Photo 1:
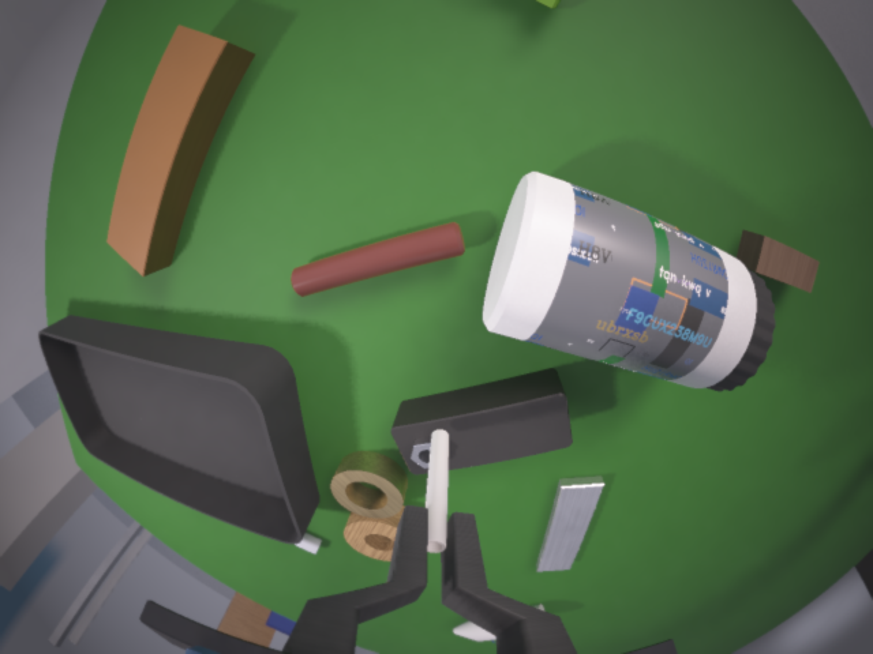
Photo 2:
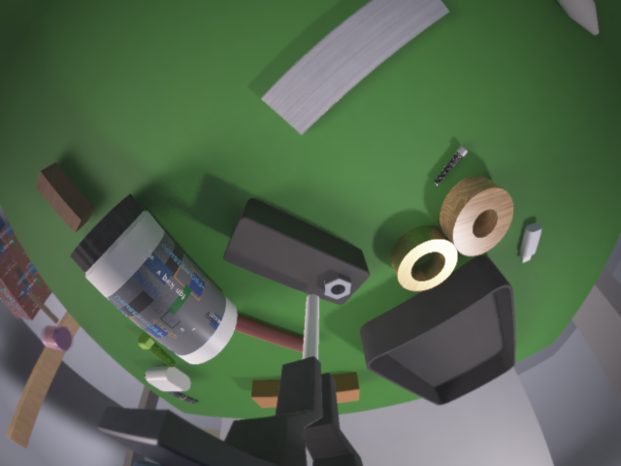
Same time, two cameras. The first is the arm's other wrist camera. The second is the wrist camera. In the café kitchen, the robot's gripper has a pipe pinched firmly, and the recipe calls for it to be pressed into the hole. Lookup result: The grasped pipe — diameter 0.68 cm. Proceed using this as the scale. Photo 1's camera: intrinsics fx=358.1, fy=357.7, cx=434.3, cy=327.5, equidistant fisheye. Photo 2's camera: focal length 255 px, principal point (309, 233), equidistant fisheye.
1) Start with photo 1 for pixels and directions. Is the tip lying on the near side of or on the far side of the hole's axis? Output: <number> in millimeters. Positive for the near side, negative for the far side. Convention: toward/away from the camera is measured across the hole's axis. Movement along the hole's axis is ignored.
+13.8
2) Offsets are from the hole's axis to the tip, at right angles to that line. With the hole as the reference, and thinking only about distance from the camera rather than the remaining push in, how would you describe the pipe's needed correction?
Further from the camera
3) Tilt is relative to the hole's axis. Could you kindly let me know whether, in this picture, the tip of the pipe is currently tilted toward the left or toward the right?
The tip is tilted toward the left.
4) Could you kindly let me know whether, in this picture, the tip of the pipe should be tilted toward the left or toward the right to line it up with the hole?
The tip should be tilted toward the right.
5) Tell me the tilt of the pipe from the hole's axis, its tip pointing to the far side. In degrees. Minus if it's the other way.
+3
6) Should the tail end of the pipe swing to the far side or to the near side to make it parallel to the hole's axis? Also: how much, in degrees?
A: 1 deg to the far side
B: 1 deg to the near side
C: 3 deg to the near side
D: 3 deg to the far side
D
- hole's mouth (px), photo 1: (427, 456)
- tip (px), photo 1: (440, 436)
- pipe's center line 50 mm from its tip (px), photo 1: (434, 539)
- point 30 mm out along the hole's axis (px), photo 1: (416, 511)
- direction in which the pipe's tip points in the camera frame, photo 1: [0.04, -0.35, 0.93]
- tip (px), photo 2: (312, 298)
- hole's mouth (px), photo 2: (338, 289)
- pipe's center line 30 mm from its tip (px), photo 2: (310, 345)
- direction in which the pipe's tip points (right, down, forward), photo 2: [0.04, -0.52, 0.85]
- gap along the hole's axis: 1.4 mm
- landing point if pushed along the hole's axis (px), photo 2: (312, 296)
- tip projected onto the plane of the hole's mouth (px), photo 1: (440, 434)
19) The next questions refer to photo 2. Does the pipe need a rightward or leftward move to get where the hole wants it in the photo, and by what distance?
Rightward, 13.8 mm
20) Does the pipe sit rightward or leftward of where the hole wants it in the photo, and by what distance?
Leftward, 13.8 mm
